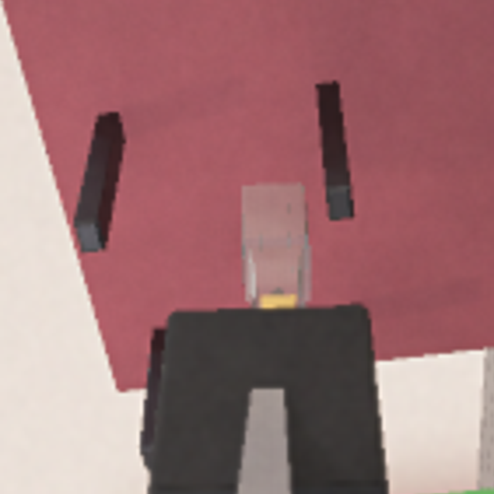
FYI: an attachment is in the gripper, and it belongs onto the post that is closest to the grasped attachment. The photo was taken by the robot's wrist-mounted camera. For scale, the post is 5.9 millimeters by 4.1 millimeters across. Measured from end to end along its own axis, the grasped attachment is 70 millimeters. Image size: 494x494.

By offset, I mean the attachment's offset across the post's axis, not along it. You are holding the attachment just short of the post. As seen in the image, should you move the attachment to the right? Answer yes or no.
Yes

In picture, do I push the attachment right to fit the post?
Yes

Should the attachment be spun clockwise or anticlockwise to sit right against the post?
anticlockwise

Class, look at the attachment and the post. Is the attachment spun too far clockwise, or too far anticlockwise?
clockwise
